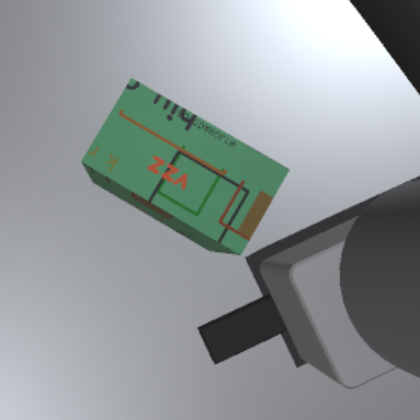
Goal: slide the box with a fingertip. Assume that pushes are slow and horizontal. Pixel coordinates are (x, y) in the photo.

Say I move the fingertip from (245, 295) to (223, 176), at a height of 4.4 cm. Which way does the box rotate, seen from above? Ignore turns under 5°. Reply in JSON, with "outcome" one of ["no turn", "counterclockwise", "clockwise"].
{"outcome": "counterclockwise"}
